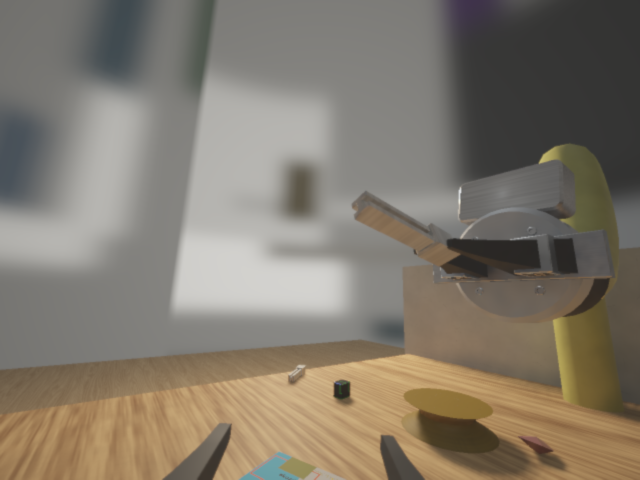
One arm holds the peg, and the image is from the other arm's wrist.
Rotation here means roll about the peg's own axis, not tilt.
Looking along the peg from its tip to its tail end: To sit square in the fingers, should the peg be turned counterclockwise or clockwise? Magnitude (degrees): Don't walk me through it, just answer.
clockwise, 26°
